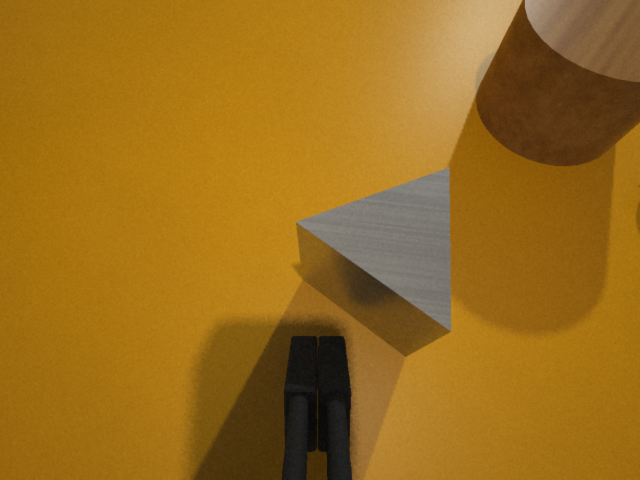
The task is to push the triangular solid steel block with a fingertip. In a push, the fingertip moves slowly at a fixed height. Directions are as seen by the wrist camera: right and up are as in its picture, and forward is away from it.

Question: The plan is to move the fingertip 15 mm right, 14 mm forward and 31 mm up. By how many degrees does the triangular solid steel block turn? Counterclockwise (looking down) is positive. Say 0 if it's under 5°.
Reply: -43

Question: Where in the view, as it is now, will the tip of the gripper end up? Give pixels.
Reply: [362, 254]

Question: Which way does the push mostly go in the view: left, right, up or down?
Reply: up

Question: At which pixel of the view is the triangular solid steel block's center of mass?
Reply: [382, 266]

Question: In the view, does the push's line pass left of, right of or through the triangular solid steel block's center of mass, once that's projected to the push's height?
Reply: Left of it
